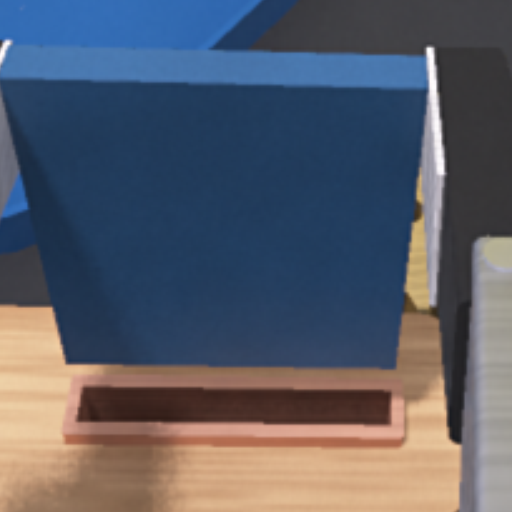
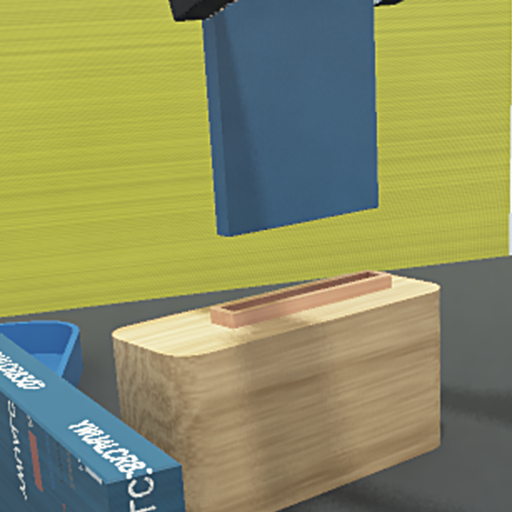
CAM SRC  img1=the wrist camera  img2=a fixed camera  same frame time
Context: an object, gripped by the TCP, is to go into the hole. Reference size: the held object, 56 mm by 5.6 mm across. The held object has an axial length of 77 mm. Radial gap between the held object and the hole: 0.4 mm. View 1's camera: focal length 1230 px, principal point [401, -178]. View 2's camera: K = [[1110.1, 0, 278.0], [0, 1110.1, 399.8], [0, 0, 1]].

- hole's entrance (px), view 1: [236, 405]
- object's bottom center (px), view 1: [233, 351]
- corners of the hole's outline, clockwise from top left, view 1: [82, 386], [391, 390], [391, 425], [75, 421]
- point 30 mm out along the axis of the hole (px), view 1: [231, 323]
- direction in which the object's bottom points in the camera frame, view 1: [-0.06, 0.77, 0.64]
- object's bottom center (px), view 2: [301, 220]
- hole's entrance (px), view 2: [304, 290]
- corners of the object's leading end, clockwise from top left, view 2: [216, 235], [365, 206], [378, 207], [229, 237]
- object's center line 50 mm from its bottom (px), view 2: [293, 37]
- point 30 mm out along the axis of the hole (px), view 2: [299, 187]
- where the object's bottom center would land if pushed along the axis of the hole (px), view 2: [304, 290]
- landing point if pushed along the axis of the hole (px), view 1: [236, 405]
